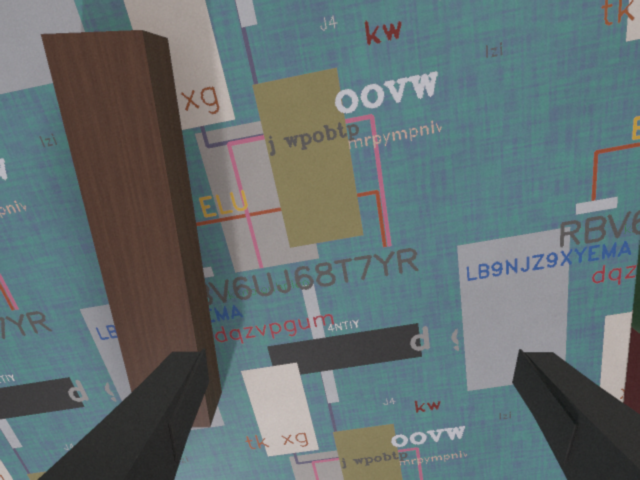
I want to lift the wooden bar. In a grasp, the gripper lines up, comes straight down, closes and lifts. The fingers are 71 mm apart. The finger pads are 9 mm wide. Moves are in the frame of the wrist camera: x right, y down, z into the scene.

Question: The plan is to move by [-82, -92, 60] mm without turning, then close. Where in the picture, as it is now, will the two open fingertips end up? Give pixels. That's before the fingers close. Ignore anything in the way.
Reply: [38, 75] and [223, 74]

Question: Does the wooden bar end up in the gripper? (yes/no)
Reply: yes
